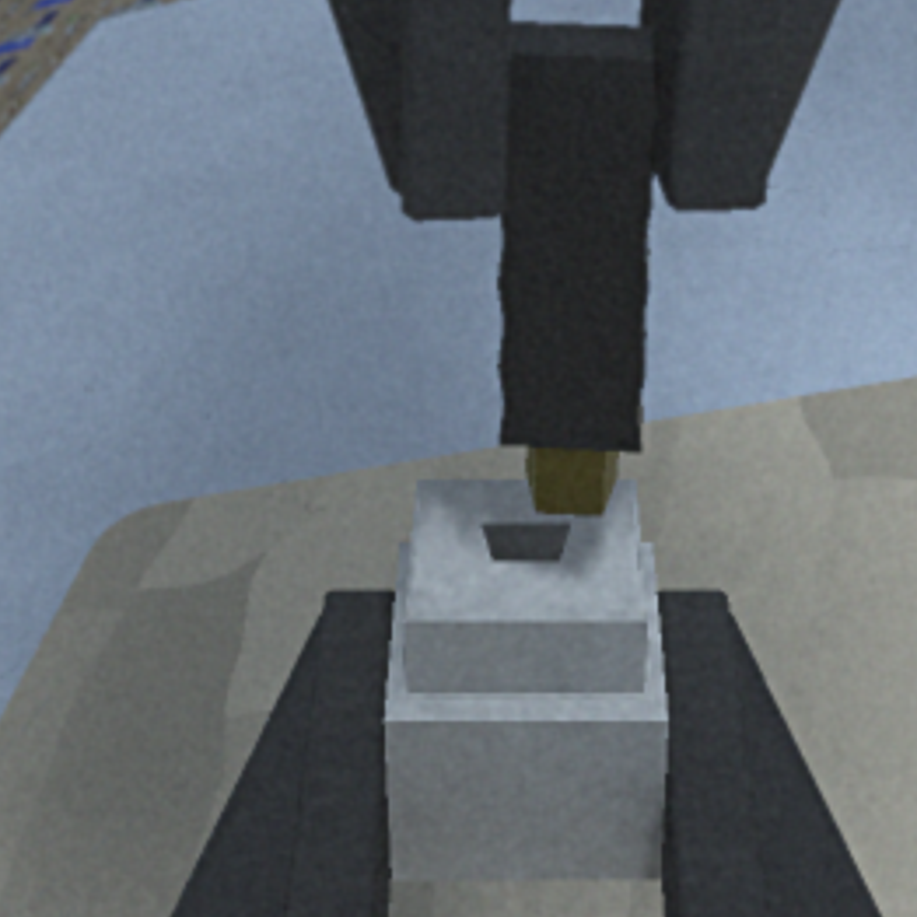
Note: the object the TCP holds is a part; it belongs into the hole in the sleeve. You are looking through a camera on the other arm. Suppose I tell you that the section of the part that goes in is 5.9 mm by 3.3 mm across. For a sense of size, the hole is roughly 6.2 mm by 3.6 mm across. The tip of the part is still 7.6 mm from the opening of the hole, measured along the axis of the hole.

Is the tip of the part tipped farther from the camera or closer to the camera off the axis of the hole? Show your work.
If it were straight, the part would be seen about 47° from end-on
It's seen about 45° from end-on
Its back end leans 47 - 45 = 2° closer to the camera, so its tip points farther from the camera
Answer: Farther
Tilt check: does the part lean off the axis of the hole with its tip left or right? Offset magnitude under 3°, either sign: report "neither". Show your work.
Tip at [570, 496]
30 mm back along its center line: [577, 95]
If it were straight, that would be at [576, 86]
The difference has a component of 1.2 px right
At about 17.88 px/mm, that's 1.2 / 17.88 = 0.1 mm
Its back end leans asin(0.1 / 30) = 0° that way
Answer: neither
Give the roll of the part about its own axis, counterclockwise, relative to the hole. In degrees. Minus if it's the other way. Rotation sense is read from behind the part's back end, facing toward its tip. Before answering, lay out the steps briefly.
Across its tip, its midline runs from [524, 493] to [616, 499]
Matched to the hole, that would run from [524, 496] to [616, 496]
So it's rolled about 4° clockwise
Answer: -4
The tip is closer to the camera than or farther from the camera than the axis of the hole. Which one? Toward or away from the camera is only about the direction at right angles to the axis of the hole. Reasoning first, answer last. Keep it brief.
Tip at [570, 496], hole at [526, 542]
Gap along the axis ≈ 7.6 mm
Pushed straight in, it lands at [569, 585]
Its miss has a component of 42.5 px closer to the camera
Scale that way ≈ 11.21 px/mm
Offset = 42.5 / 11.21 = 3.8 mm
Answer: Closer
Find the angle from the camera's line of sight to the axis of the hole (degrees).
46°
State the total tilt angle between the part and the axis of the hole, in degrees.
2°
